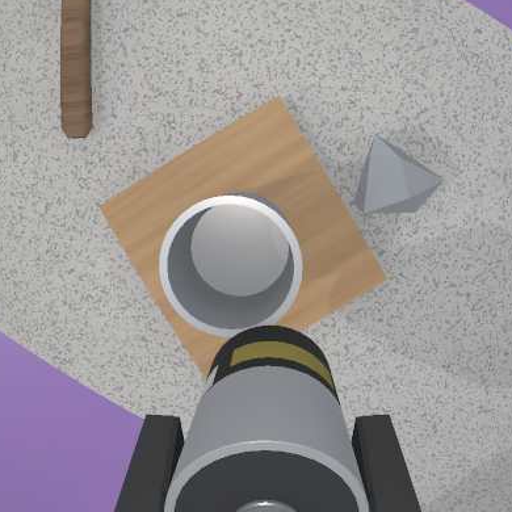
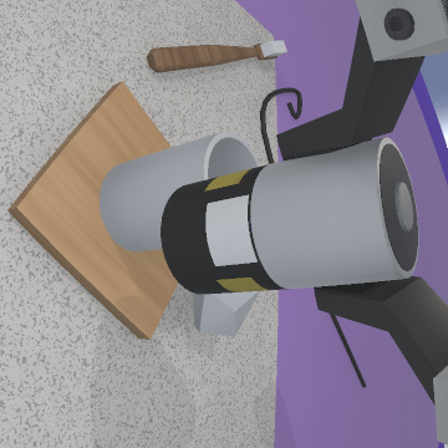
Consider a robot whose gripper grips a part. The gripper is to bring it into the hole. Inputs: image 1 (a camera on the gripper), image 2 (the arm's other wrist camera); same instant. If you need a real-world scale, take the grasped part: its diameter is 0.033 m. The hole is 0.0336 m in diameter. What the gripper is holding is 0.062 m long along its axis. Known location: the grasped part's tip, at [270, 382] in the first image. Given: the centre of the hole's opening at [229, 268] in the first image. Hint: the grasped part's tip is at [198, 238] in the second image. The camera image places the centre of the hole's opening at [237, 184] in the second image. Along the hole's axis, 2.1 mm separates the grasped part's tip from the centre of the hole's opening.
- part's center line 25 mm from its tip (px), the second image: [270, 227]
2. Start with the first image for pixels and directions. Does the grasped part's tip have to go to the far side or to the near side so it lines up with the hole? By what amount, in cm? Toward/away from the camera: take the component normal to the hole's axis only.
2.94 cm to the near side
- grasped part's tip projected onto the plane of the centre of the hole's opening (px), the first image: [270, 379]
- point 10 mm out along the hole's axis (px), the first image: [226, 274]
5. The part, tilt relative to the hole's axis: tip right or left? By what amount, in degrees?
0 degrees
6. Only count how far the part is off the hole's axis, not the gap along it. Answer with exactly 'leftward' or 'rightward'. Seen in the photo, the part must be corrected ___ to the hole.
leftward
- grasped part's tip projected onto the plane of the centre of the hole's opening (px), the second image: [193, 239]
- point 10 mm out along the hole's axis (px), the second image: [262, 178]
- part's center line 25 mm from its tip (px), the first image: [269, 425]
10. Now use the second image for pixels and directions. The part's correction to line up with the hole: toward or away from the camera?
Away
